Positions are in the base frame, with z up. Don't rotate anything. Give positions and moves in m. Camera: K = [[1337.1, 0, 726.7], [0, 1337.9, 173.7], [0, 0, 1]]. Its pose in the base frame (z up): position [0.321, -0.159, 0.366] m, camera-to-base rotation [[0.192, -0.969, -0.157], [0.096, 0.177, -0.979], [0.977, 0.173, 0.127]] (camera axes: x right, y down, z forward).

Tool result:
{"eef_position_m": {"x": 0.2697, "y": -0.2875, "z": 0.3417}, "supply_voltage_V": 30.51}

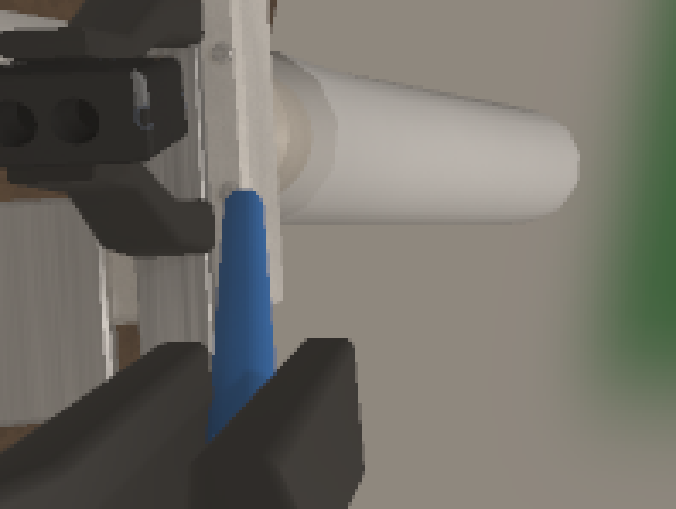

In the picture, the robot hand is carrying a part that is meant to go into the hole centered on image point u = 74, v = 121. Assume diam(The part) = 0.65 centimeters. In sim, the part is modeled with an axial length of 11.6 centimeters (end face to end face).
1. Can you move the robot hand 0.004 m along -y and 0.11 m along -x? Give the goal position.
{"x": 0.1597, "y": -0.2915, "z": 0.3417}

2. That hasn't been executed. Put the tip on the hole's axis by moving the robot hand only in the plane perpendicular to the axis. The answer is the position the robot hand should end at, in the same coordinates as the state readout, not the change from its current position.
{"x": 0.2783, "y": -0.2859, "z": 0.3114}
